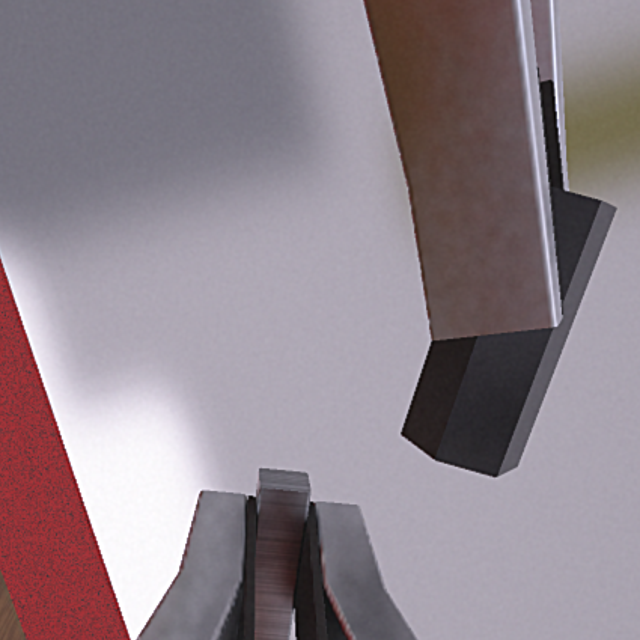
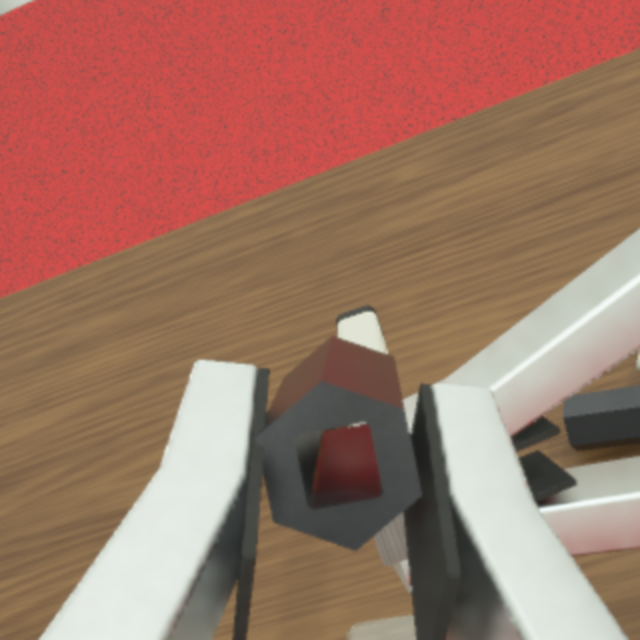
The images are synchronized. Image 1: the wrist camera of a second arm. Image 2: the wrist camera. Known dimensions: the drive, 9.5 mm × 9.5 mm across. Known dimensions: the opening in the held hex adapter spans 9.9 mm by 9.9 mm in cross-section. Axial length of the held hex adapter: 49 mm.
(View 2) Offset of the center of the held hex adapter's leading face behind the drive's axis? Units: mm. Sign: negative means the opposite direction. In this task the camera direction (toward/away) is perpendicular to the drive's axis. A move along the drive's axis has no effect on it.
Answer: -31.0

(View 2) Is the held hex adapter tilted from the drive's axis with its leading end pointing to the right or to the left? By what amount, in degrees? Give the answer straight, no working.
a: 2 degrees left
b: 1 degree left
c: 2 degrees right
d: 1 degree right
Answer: c

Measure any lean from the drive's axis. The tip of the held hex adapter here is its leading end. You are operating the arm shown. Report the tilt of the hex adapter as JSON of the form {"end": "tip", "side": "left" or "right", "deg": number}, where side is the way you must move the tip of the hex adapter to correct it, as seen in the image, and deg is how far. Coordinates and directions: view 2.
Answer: {"end": "tip", "side": "left", "deg": 2}

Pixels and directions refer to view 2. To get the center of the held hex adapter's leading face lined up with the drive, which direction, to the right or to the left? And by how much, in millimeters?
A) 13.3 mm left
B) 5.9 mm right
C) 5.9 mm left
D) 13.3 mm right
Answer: B

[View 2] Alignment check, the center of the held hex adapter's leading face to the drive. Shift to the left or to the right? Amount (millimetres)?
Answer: right, 5.9 mm

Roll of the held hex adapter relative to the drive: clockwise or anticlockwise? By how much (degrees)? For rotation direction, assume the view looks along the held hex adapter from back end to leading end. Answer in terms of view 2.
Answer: clockwise, 8 degrees

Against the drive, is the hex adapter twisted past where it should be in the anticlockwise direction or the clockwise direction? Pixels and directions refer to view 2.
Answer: clockwise

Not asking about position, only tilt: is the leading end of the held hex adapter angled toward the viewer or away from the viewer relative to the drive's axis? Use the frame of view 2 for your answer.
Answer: away

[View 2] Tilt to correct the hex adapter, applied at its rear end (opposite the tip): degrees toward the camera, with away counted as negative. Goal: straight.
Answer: -8°
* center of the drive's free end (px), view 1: [284, 479]
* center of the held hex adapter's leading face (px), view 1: [458, 451]
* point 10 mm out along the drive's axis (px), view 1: [291, 429]
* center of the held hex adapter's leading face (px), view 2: [345, 398]
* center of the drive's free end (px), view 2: [400, 536]
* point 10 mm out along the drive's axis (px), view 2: [405, 561]
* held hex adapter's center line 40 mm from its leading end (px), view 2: [340, 451]
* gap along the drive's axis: 8.8 mm
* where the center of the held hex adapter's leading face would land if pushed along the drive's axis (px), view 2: [343, 383]
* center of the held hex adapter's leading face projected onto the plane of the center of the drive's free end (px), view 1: [449, 495]
